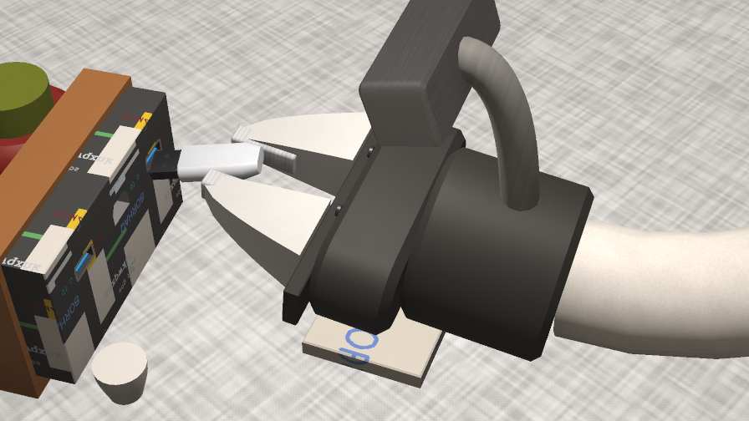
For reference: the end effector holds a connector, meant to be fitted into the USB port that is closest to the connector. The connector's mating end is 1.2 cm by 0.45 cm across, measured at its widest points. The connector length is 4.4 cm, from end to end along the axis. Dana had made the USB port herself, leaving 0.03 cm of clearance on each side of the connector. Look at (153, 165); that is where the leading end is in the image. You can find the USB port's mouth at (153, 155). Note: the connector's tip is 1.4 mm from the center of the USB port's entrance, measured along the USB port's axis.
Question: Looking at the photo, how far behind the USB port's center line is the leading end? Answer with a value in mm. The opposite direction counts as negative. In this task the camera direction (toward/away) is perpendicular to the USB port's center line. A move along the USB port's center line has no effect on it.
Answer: -1.5

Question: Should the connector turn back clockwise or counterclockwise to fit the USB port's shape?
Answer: clockwise

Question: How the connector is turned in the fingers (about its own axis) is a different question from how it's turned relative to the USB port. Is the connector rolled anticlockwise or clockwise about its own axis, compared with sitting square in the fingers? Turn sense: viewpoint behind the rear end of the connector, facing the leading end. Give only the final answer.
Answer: anticlockwise

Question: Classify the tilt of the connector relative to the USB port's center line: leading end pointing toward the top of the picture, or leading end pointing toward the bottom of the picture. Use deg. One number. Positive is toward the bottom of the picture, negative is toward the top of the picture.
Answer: +12.9

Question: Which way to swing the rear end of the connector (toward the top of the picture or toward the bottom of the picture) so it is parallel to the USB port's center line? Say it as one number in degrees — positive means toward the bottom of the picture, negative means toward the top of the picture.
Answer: +12.9

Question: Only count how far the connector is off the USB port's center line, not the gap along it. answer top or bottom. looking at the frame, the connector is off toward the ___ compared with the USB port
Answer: bottom
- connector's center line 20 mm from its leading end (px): (201, 163)
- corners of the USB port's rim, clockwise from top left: (159, 140), (160, 150), (148, 170), (146, 160)
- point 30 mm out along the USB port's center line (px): (223, 168)
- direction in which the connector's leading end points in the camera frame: [-0.98, 0.04, 0.17]
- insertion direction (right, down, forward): [-0.96, -0.18, 0.20]
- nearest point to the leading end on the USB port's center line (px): (156, 155)
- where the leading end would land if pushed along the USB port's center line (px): (150, 164)
